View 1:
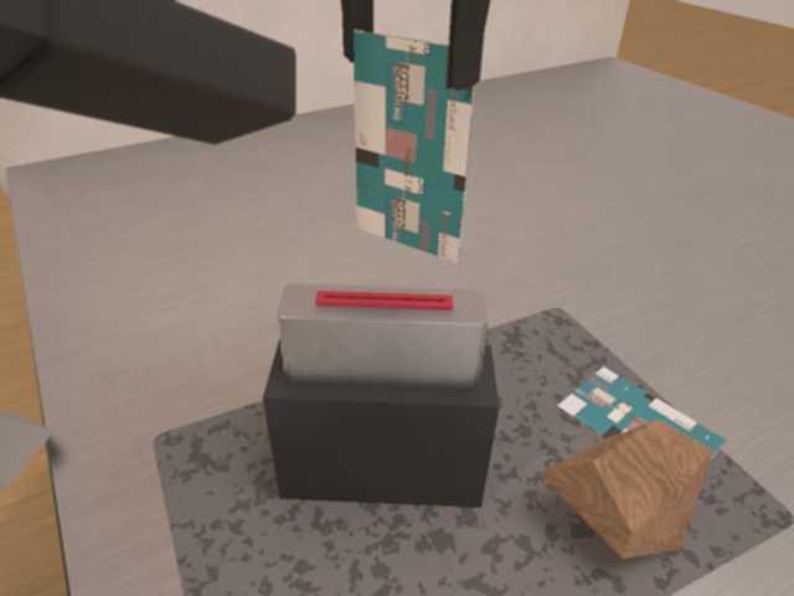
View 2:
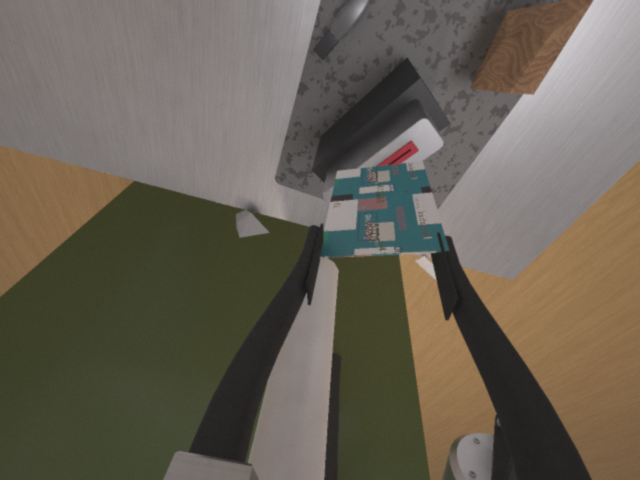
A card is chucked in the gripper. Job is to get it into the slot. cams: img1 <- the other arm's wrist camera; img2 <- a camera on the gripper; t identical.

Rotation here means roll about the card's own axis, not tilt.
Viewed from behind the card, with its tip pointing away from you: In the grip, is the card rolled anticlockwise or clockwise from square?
anticlockwise
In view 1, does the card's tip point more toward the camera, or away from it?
away
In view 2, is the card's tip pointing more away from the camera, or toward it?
away
